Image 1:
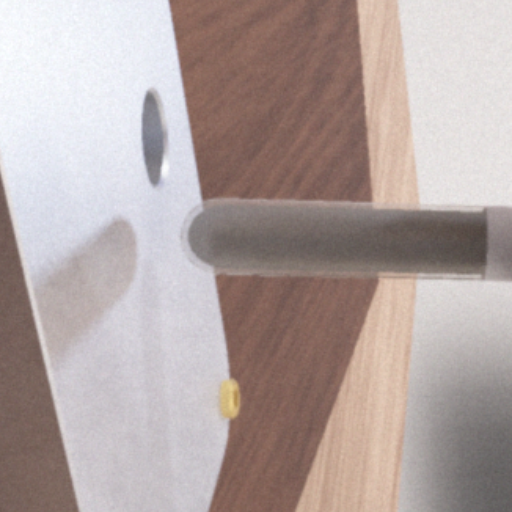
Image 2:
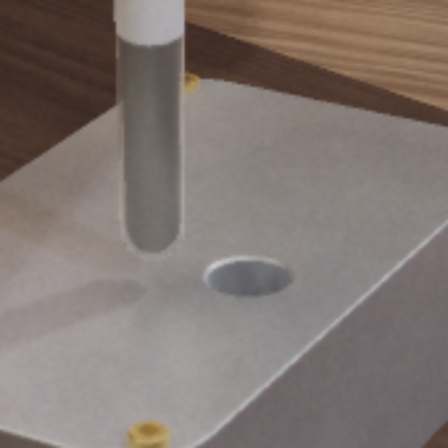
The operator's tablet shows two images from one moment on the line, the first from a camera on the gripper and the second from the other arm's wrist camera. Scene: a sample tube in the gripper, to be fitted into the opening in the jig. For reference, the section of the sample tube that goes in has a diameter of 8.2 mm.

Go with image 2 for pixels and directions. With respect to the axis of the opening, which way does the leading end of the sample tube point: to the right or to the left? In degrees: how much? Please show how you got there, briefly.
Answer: Leading end at [153, 253]
30 mm back along its center line: [150, 48]
If it were straight, that would be at [147, 30]
The difference has a component of 3.4 px to the right
At about 8.28 px/mm, that's 3.4 / 8.28 = 0.4 mm
Its rear end leans asin(0.4 / 30) = 1° that way, so its leading end points to the left
=> Left, 1 degree
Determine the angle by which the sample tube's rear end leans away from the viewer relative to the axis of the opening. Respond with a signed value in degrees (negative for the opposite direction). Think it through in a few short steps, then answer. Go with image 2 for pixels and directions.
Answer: Leading end at [153, 253]
30 mm back along its center line: [150, 48]
If it were straight, that would be at [147, 30]
The difference has a component of 15.0 px toward the viewer
At about 3.06 px/mm, that's 15.0 / 3.06 = 4.9 mm
Its rear end leans asin(4.9 / 30) = 9° that way, so its leading end points away from the viewer
=> -9
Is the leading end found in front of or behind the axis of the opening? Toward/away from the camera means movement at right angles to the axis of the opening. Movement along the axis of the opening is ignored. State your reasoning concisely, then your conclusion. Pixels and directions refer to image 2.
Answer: Image 2: leading end at [153, 253], opening at [248, 275]
Image 1: leading end at [180, 235], opening at [155, 138]
Let g be the gap along the axis, d the offset away from image 2's camera, and s the offset to the right in image 2
s ≈ -12.3 mm
In image 2 it looks 2.9 mm out along the axis: 0.89 g + 0.45 d + 0.01 s = 2.9
In image 1 it looks 2.1 mm out along the axis: 0.97 g - 0.21 d + 0.14 s = 2.1
Solving: g = 3.8 mm, d = -0.8 mm
=> In front
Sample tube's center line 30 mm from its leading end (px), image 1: [457, 242]
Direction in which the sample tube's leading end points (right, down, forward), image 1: [-1.00, -0.03, -0.07]
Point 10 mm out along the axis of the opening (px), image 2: [248, 205]
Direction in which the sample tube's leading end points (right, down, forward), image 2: [0.00, 0.73, 0.68]
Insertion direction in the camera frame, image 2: [0.02, 0.84, 0.55]
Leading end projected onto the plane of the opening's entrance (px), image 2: [153, 280]
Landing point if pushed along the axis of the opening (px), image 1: [146, 236]
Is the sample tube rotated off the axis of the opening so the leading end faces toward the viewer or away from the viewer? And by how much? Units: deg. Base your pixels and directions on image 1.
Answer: Toward, 8 degrees
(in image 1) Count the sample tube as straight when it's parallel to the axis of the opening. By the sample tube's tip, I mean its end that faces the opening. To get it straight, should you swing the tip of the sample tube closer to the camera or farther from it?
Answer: farther
